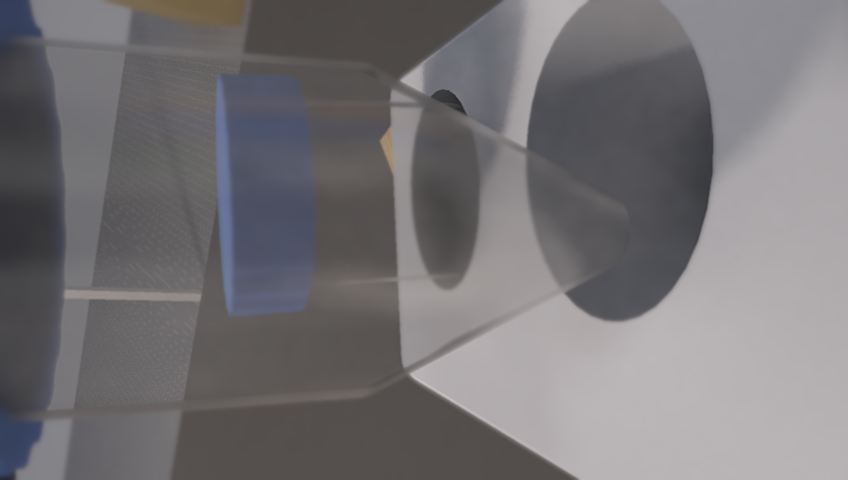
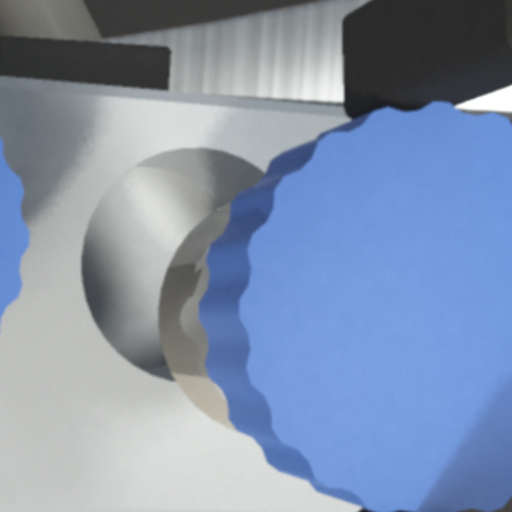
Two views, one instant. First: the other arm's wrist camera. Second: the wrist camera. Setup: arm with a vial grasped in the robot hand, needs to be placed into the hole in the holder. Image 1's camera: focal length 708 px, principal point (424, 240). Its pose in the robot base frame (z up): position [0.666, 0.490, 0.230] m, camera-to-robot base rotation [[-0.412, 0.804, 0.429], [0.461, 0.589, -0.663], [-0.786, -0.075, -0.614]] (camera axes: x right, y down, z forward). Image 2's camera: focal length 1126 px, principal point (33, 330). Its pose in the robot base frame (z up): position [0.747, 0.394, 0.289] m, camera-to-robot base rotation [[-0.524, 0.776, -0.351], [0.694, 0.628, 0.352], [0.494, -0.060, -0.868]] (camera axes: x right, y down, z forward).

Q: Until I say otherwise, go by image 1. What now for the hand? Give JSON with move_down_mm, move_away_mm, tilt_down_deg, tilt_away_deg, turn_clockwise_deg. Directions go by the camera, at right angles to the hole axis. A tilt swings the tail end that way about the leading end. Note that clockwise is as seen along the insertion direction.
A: {"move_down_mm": -6.3, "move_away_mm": 1.7, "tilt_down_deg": 2, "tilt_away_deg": 0, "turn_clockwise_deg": 0}

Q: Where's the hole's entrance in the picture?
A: (599, 159)

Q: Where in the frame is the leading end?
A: (608, 230)

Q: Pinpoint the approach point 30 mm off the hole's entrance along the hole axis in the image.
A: (257, 163)

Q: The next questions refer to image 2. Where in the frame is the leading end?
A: (205, 318)

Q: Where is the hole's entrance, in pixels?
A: (196, 266)

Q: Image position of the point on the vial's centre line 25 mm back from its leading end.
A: (284, 316)

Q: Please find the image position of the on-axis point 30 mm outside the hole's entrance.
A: (293, 262)

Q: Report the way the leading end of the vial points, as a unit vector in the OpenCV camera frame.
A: [-0.17, 0.00, 0.99]

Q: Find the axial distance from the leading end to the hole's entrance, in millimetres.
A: 0.3

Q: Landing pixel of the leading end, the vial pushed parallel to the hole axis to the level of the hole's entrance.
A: (204, 318)

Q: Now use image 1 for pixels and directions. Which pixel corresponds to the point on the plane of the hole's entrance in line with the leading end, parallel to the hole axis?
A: (611, 230)

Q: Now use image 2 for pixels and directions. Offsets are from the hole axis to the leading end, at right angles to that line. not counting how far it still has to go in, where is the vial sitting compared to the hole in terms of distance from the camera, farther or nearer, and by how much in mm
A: farther, 1.3 mm

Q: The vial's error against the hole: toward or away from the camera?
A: Away
